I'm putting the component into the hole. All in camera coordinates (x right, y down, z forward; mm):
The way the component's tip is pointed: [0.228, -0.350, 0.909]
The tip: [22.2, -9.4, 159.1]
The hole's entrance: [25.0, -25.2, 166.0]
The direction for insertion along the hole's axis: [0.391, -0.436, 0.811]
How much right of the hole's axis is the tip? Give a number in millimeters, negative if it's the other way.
2.8

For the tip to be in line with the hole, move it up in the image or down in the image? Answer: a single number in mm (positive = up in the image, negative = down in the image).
10.6

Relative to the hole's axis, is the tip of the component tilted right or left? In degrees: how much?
left, 10°

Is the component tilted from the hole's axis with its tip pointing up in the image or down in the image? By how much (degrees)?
down, 7°
